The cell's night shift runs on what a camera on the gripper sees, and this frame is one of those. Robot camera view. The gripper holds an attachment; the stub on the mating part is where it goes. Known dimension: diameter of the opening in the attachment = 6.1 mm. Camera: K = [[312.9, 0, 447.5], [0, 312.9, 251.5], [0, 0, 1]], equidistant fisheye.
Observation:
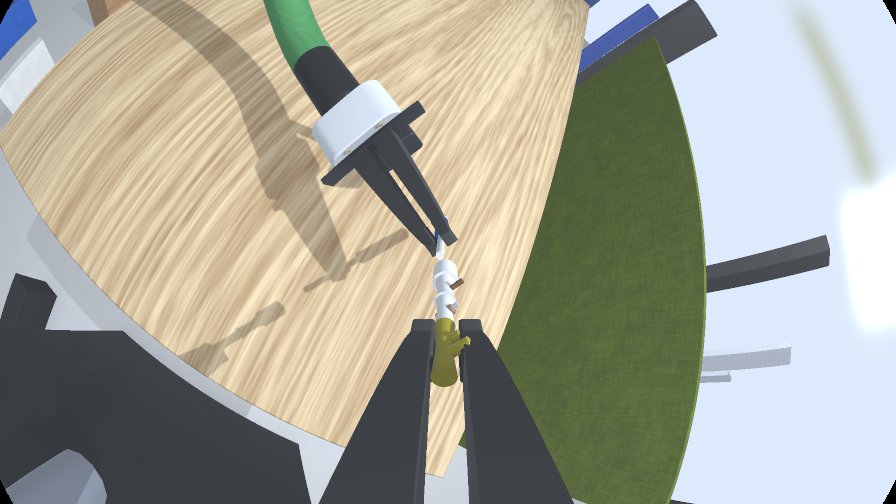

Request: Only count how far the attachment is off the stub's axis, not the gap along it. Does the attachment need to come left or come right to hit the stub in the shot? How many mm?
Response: Left, 4 mm

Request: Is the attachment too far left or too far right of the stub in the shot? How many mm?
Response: Right, 4 mm
